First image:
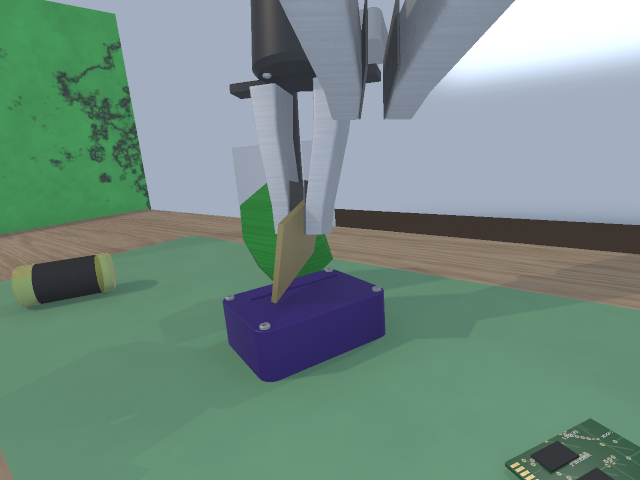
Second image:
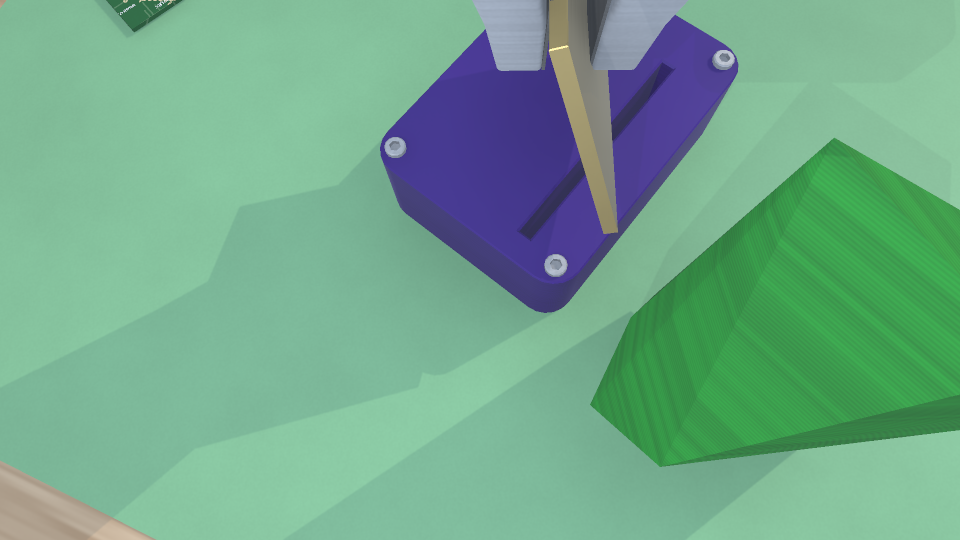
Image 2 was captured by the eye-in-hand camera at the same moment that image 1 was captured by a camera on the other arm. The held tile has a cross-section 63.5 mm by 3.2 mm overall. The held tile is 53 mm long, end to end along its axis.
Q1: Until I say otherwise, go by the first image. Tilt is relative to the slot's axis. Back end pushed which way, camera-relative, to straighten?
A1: Away from the camera.

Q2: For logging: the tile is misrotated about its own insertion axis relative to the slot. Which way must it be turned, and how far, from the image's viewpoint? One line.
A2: clockwise 38.0 degrees

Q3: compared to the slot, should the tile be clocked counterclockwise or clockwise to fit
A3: clockwise

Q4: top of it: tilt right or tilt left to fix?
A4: left

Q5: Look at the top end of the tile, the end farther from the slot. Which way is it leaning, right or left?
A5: Right

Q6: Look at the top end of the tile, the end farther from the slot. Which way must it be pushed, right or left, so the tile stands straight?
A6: Left
